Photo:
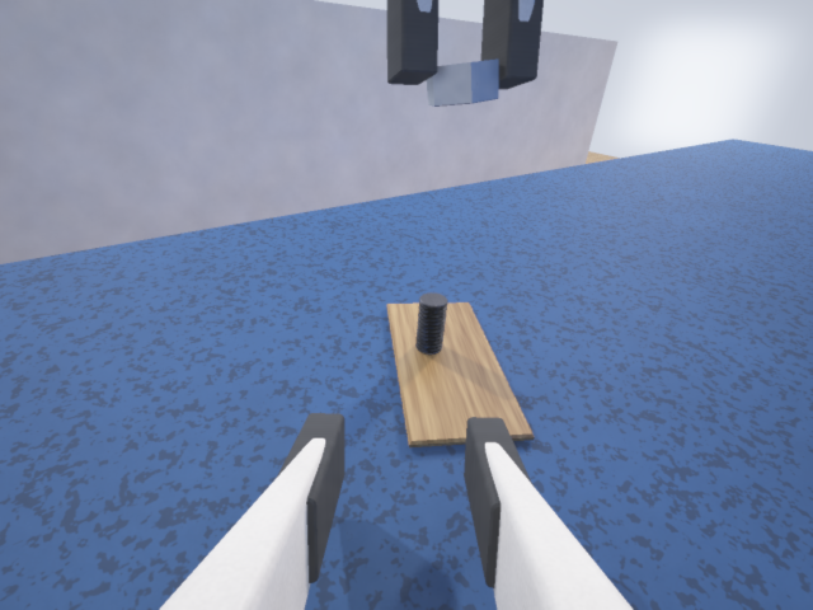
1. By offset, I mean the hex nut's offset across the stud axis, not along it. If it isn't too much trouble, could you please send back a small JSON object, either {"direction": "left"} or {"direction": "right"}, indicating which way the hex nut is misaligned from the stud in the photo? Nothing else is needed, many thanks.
{"direction": "right"}

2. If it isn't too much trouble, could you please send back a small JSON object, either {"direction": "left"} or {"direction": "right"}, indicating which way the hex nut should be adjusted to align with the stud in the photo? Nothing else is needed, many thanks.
{"direction": "left"}

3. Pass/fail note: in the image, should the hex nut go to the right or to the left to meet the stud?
To the left

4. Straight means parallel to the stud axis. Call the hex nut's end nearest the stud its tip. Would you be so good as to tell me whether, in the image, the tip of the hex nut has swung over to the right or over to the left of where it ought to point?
It has swung 9° over to the right.

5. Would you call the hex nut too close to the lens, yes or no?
Yes

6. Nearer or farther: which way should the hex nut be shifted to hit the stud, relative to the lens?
Farther

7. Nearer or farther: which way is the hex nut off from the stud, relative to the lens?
Nearer
